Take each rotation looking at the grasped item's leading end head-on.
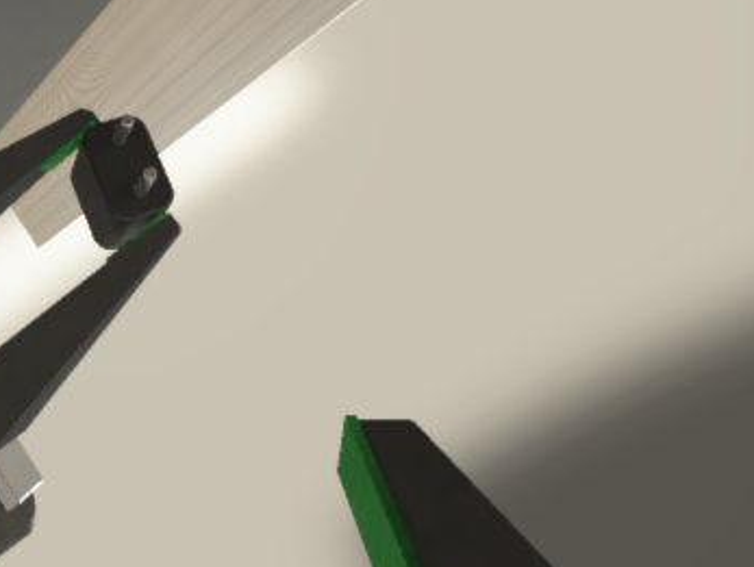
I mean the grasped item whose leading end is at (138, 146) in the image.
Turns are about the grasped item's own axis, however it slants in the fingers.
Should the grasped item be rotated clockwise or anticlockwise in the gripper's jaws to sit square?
anticlockwise
